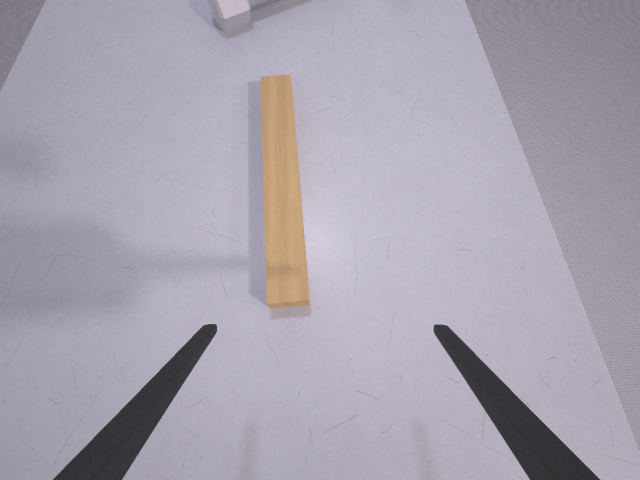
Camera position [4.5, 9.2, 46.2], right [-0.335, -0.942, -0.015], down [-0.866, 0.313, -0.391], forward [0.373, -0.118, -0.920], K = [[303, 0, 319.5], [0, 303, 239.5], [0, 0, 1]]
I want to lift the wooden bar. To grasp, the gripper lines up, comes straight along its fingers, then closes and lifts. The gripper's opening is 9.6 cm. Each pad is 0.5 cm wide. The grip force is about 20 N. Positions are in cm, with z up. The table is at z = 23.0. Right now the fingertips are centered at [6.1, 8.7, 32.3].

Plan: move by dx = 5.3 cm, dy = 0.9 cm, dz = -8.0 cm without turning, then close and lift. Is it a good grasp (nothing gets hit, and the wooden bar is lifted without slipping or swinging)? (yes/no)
yes
